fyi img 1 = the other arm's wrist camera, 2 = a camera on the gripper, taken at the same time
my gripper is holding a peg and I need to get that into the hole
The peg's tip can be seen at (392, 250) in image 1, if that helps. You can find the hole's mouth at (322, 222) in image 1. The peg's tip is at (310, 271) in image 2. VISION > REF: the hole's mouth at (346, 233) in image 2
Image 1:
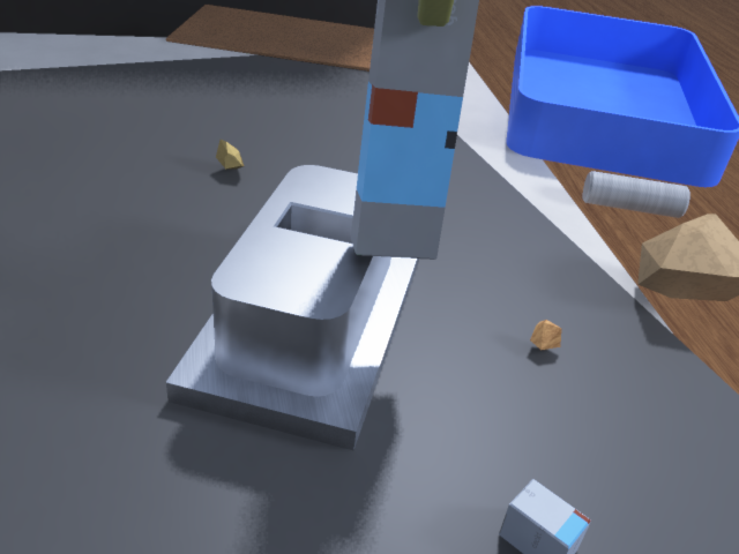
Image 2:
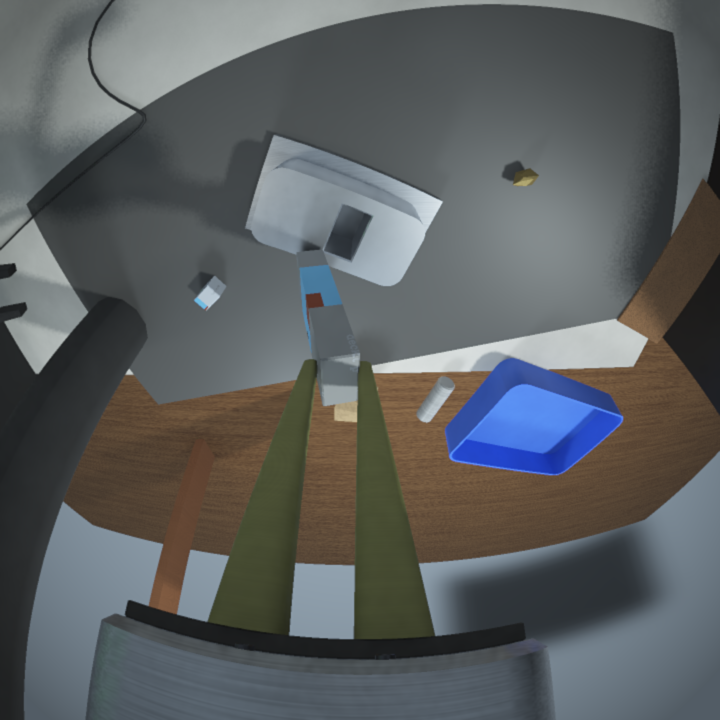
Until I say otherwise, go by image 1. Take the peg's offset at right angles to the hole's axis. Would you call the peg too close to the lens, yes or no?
Yes
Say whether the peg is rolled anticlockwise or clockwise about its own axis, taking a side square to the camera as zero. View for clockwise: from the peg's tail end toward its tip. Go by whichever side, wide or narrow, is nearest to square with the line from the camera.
anticlockwise
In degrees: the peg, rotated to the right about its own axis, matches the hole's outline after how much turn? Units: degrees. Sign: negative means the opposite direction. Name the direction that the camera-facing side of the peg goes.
-21
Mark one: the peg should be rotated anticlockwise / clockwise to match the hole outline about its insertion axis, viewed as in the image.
clockwise
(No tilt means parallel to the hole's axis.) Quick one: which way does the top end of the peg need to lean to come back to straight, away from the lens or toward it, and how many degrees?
Toward the lens, 15°
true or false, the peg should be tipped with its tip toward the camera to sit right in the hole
false
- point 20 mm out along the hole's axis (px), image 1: (325, 182)
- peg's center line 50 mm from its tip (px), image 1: (409, 127)
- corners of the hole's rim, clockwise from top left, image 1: (291, 203), (367, 219), (355, 243), (276, 225)
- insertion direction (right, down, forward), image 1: [-0.09, 0.79, 0.60]
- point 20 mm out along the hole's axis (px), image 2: (345, 245)
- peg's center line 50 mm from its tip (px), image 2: (321, 314)
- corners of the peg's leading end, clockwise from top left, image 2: (297, 252), (321, 250), (322, 289), (300, 291)
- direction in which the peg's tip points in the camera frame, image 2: [-0.24, -0.69, 0.68]
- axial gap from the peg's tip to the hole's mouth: 0.31 cm
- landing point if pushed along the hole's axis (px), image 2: (310, 269)
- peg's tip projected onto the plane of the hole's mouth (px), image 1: (391, 256)
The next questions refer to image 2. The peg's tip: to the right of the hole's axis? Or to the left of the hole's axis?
left
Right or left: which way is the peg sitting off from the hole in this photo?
left
